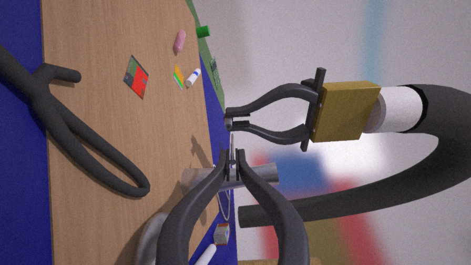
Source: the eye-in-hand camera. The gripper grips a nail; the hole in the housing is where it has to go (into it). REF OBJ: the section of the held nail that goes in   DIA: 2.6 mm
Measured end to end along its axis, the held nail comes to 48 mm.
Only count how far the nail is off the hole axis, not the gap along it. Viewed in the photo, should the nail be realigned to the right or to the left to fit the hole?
Left
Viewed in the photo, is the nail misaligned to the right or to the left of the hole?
Right
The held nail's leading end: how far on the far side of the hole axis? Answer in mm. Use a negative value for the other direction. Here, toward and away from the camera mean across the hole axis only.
1
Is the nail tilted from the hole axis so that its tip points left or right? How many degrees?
0°
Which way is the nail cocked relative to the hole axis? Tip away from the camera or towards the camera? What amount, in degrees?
2° away
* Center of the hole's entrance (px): [228, 127]
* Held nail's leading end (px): [232, 133]
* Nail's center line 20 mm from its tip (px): [232, 143]
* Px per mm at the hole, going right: 0.9
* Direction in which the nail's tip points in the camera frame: [-0.01, -0.52, 0.85]
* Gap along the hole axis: 11 mm
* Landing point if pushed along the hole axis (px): [232, 128]
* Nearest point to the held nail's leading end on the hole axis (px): [228, 132]
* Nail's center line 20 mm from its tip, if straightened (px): [232, 143]
